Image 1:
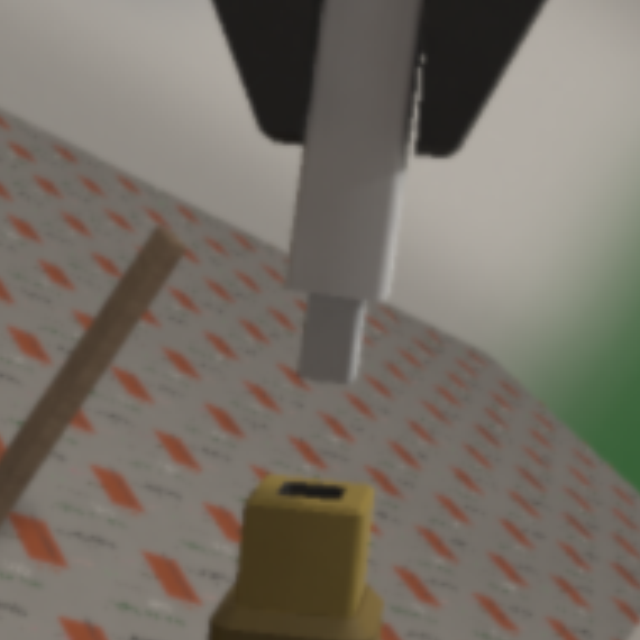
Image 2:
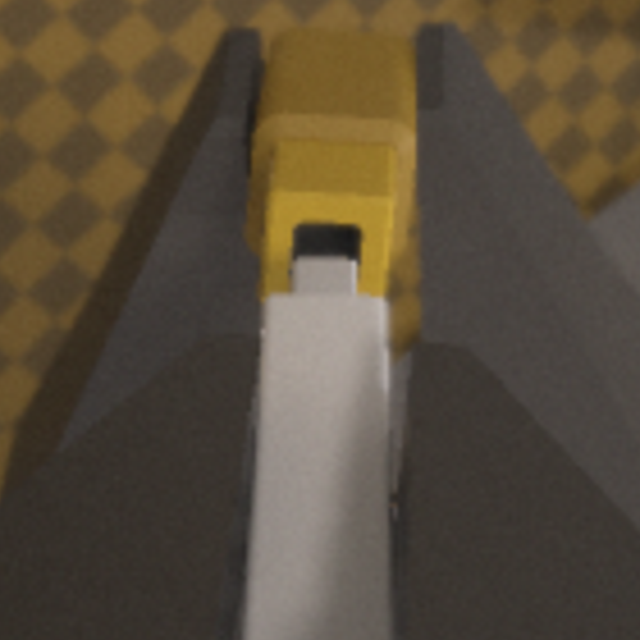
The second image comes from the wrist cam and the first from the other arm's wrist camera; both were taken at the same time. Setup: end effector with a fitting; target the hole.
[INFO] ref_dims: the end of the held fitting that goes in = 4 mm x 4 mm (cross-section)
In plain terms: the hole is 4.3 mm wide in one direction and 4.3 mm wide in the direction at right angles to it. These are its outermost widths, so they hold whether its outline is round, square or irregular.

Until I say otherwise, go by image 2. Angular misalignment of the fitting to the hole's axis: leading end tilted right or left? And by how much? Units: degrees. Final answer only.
Left, 2°
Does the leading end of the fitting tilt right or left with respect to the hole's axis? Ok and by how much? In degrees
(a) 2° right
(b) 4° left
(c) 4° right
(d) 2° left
d
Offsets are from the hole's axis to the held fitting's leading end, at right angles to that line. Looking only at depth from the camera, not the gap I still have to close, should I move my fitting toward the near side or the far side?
Toward the far side.
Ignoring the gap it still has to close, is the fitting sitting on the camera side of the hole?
Yes
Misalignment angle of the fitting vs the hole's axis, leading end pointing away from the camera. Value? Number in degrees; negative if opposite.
-1
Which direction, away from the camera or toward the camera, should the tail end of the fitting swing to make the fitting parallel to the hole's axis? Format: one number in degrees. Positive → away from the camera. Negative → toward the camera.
-1
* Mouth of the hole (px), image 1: (312, 490)
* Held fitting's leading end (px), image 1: (326, 377)
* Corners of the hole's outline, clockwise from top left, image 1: (287, 480), (345, 487), (338, 500), (277, 494)
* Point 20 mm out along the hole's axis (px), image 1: (341, 210)
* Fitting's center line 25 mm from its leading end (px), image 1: (372, 36)
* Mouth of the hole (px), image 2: (325, 253)
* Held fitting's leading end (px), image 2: (323, 286)
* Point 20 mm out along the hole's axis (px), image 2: (311, 439)
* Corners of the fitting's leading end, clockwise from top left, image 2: (292, 256), (358, 258), (353, 315), (288, 313)
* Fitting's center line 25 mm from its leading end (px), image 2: (316, 562)
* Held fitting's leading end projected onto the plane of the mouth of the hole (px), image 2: (328, 222)
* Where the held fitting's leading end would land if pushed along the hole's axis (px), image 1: (315, 483)
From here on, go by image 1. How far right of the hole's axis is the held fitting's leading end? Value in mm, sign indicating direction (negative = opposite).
+0.2
